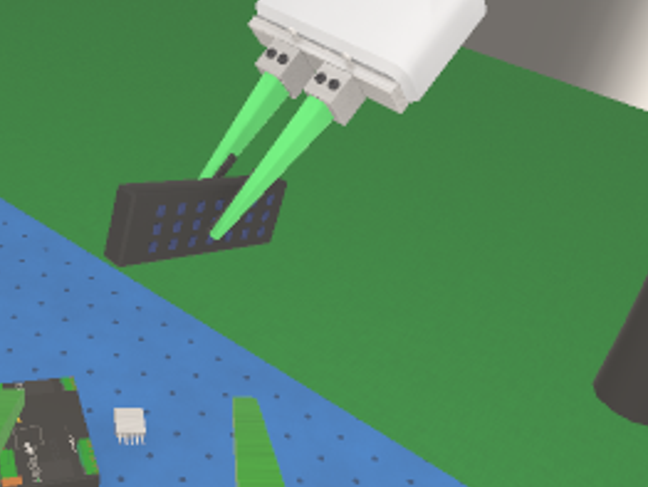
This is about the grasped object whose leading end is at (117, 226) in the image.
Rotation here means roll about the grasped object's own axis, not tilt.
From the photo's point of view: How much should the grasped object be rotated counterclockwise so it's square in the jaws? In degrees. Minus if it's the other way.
-4
